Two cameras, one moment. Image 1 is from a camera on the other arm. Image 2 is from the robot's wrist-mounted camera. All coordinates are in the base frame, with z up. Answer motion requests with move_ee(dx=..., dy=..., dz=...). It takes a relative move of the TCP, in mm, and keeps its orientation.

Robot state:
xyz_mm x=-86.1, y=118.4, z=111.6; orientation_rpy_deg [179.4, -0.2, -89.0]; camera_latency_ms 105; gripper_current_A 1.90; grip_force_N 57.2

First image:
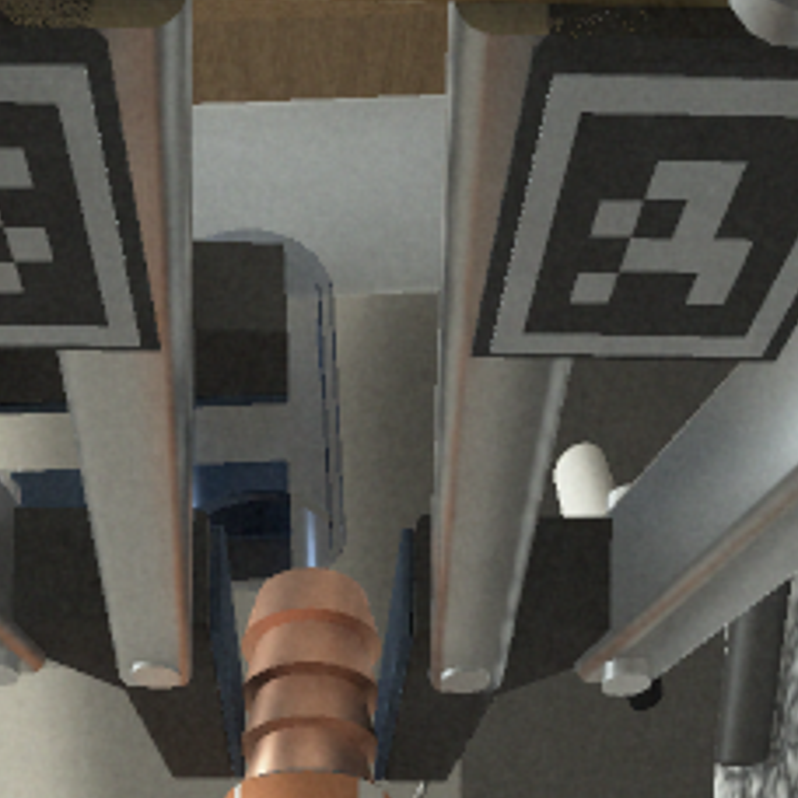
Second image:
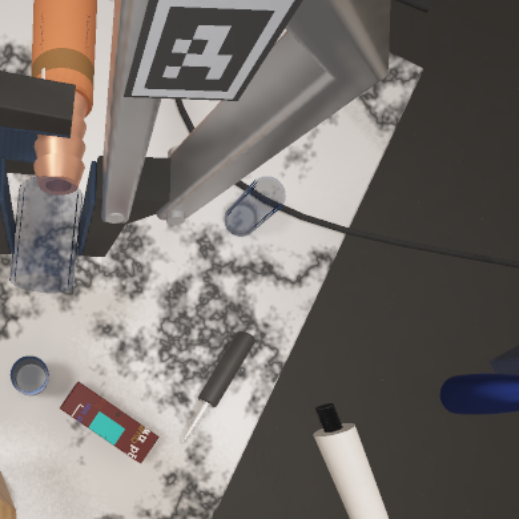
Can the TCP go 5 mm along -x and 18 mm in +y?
move_ee(dx=-5.0, dy=18.0, dz=0.0)
